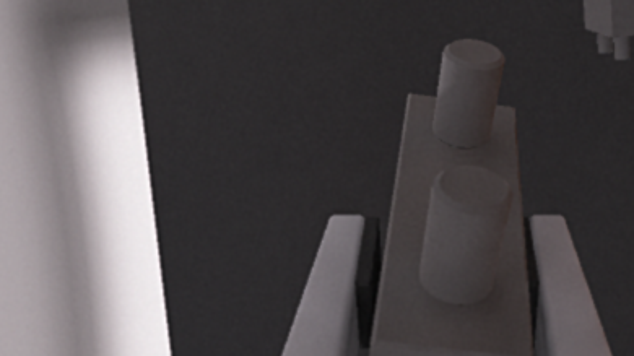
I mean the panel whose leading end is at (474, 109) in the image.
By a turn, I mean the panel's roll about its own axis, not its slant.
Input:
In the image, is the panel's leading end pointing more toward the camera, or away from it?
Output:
Toward
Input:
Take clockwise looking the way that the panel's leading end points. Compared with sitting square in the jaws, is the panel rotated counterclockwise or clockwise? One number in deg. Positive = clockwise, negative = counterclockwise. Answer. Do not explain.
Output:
-2
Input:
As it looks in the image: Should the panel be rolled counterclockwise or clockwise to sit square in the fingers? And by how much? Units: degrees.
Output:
2° counterclockwise
